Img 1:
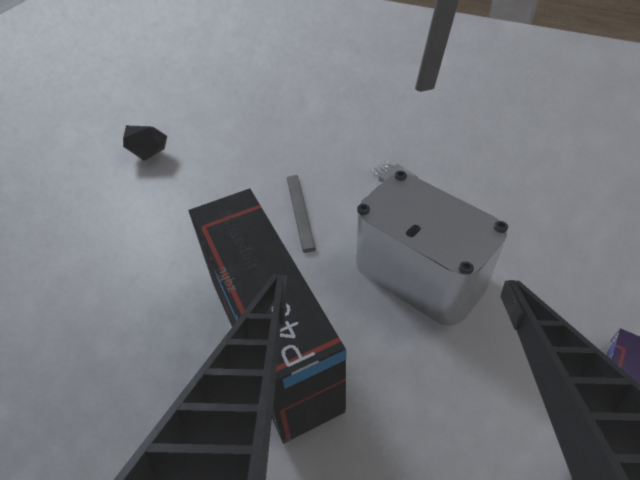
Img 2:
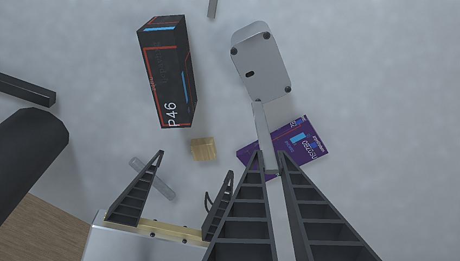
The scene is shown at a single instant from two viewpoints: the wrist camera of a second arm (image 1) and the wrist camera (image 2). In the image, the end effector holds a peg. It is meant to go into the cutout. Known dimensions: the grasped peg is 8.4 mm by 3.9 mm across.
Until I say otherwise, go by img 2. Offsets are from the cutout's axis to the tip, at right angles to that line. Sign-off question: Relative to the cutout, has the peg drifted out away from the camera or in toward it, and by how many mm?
In toward the camera, 8.3 mm

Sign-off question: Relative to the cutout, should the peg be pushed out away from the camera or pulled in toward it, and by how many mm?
Out away from the camera, 8.3 mm

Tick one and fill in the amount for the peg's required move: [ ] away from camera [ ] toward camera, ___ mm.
Away from camera, 8.3 mm

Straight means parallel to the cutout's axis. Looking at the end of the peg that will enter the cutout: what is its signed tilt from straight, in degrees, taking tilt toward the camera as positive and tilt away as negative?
5.9°

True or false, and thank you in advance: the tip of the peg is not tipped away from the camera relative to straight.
True

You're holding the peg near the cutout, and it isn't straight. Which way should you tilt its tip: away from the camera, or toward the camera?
away

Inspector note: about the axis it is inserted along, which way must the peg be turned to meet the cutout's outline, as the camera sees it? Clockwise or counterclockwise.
counterclockwise

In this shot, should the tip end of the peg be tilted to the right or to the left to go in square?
It should be tilted to the right.

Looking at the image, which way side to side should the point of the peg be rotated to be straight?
Right

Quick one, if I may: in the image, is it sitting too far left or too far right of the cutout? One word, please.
right

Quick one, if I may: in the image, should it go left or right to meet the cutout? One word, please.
left
